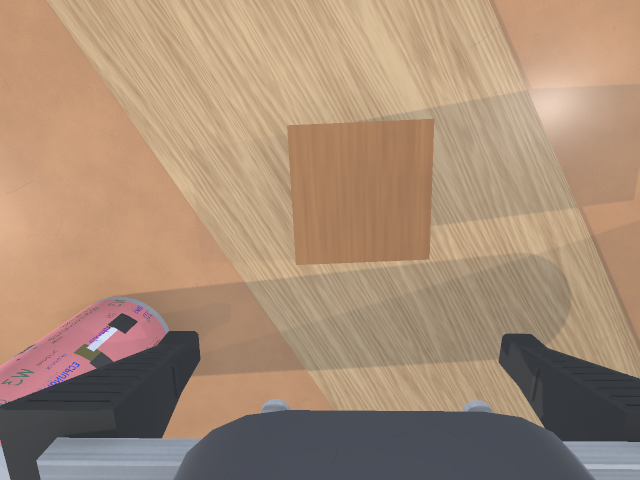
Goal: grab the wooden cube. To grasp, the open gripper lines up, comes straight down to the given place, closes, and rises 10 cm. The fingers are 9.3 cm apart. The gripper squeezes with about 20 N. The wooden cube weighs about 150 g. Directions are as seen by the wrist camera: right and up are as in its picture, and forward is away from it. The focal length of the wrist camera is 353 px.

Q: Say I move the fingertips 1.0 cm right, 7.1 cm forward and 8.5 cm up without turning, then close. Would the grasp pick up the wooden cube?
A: Yes.

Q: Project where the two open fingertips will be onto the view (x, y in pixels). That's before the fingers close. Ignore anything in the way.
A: (266, 138) and (448, 140)

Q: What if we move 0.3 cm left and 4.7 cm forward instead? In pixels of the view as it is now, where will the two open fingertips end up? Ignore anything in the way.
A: (230, 314) and (440, 316)
